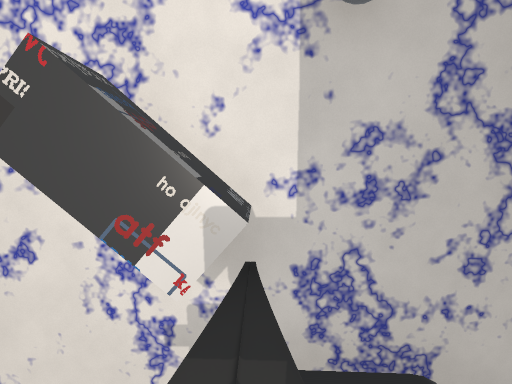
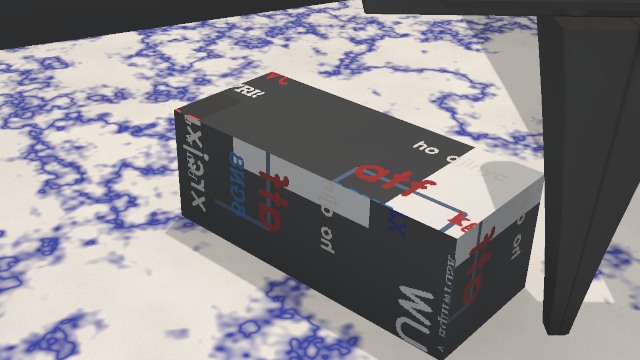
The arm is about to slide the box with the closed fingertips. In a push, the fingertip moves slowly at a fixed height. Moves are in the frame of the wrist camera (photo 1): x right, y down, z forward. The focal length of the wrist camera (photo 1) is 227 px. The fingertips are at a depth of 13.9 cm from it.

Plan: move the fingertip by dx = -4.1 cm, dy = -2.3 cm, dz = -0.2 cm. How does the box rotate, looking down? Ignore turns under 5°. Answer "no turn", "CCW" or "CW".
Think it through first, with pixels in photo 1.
The push goes from (250, 265) to (182, 227).
In photo 1, it goes mostly left.
The center of mass is at (134, 173). Projected to the push's height, it's at (145, 173).
The push's line passes below the center of mass.
Pushing left, below the center of mass, turns it clockwise.
Answer: CW

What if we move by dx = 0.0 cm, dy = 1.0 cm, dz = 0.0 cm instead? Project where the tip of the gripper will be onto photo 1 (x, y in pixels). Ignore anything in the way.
(250, 280)

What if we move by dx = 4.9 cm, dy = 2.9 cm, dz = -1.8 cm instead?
(342, 331)
